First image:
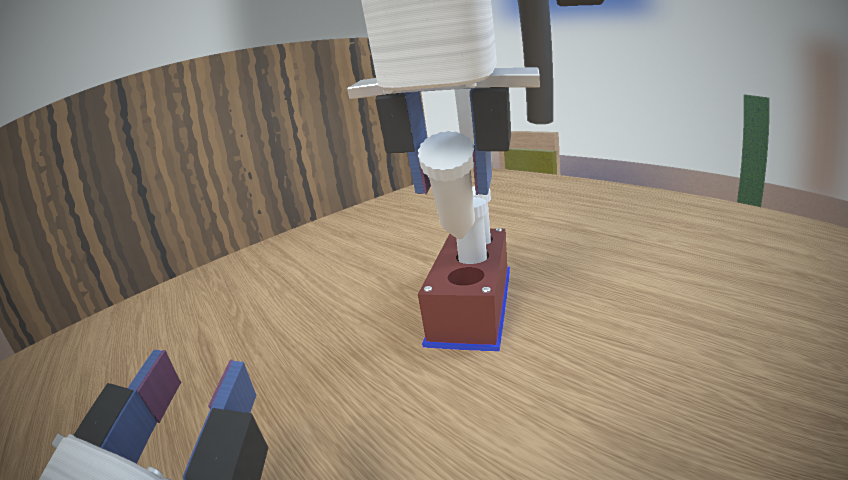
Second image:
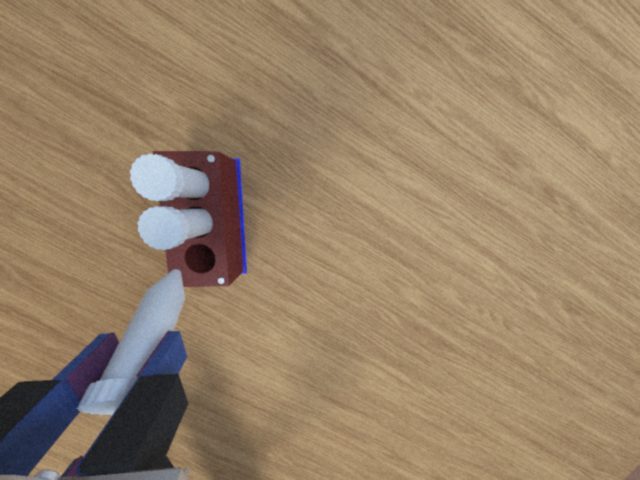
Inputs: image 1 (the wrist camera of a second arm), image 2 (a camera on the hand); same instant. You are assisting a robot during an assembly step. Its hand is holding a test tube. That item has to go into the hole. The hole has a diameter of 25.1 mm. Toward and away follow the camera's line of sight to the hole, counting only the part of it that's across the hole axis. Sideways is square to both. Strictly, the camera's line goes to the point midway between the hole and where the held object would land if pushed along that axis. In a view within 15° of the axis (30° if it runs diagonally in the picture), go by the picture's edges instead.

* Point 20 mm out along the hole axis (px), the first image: (463, 249)
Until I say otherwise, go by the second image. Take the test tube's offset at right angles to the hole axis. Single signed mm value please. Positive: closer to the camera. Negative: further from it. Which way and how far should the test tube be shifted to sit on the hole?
1.4
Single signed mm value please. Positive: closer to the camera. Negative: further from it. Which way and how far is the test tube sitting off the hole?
-1.4
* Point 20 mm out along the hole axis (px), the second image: (186, 265)
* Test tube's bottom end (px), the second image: (176, 271)
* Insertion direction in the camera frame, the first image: [0.13, 0.92, 0.37]
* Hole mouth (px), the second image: (200, 258)
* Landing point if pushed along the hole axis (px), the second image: (199, 260)
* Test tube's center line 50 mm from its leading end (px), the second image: (143, 348)
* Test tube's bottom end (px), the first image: (460, 235)
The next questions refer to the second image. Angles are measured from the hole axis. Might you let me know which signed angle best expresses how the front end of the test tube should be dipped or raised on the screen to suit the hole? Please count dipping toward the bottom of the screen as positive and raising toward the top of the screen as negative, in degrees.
+33°
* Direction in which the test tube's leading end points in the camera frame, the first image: [0.16, 0.54, 0.83]
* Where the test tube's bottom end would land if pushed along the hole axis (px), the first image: (464, 276)
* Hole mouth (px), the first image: (466, 275)
